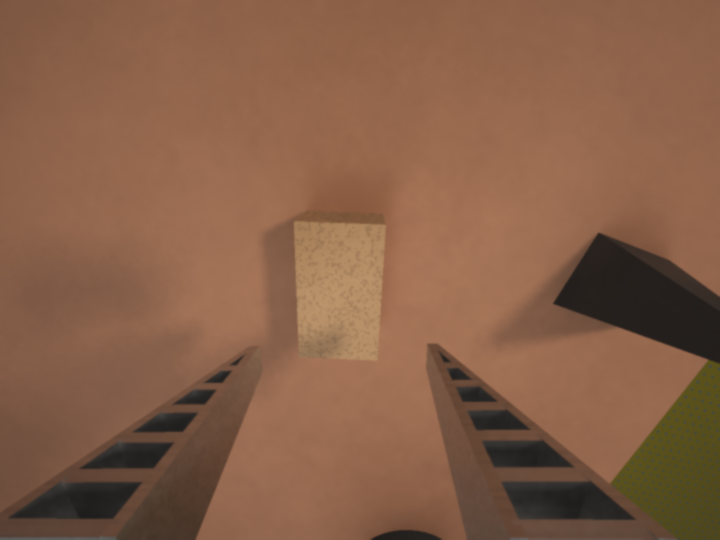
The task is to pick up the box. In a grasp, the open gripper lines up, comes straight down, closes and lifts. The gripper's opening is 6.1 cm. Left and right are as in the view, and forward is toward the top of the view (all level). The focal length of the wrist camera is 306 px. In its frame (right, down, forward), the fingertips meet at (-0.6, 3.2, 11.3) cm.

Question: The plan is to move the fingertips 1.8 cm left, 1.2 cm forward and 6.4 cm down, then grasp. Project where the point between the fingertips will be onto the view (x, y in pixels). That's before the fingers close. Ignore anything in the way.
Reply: (317, 268)

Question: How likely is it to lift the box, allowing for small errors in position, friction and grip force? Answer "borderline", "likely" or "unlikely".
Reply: unlikely

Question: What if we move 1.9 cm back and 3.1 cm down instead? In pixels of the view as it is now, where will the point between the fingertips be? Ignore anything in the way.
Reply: (348, 351)

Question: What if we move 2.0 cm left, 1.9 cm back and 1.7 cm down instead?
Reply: (302, 370)

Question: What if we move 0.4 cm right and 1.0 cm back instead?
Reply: (354, 380)

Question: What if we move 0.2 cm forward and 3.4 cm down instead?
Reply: (348, 310)
